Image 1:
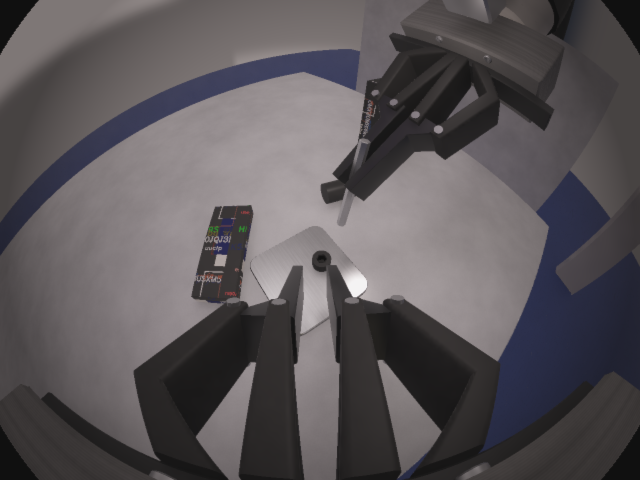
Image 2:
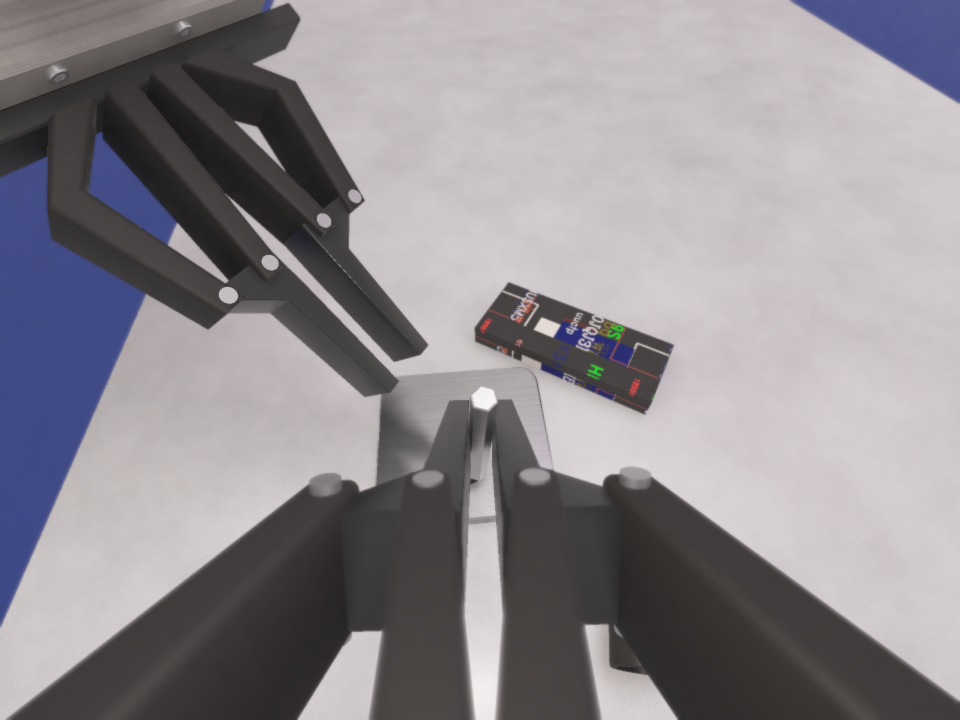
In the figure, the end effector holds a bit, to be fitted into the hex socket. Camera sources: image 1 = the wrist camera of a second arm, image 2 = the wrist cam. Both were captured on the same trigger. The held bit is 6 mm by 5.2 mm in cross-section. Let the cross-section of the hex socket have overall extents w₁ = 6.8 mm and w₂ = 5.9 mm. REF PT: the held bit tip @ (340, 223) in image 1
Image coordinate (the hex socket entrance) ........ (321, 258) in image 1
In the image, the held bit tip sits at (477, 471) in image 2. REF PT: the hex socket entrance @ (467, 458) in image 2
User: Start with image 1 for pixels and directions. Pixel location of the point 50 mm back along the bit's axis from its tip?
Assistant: (360, 158)
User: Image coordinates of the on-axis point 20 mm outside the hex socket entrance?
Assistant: (322, 243)
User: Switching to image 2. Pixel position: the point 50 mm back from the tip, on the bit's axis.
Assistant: (482, 416)
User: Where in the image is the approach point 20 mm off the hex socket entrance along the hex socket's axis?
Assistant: (465, 433)
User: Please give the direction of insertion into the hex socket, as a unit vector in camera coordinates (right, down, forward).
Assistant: [0.00, 0.62, 0.79]
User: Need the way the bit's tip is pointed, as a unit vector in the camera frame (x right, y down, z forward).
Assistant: [-0.05, 0.48, 0.87]
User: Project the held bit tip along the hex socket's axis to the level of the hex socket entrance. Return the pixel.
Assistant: (478, 500)
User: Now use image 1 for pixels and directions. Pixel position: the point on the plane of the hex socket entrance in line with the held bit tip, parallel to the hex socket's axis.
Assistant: (337, 244)
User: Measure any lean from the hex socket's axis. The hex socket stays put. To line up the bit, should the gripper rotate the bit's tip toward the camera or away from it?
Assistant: Rotate the tip 8° away from the camera.
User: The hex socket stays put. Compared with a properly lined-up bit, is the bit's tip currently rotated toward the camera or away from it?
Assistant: The tip is rotated 8° toward the camera.
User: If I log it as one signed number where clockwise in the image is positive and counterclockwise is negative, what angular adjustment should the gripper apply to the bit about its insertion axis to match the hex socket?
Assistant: -20°
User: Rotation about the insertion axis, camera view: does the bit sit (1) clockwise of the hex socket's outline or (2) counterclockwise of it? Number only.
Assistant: 1
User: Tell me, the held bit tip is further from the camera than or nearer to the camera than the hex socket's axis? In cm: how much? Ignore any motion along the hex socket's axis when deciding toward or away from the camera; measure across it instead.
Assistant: Further, 1.36 cm
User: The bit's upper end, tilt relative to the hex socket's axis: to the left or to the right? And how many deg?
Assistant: Right, 6 degrees
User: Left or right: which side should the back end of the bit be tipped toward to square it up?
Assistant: Left
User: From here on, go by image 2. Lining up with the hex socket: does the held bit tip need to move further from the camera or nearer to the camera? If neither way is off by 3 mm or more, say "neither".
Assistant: Further
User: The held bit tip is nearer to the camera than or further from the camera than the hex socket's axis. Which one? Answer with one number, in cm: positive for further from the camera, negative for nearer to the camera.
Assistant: -1.67
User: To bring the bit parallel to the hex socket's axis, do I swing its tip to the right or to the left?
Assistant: Right
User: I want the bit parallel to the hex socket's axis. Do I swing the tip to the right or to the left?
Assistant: Right
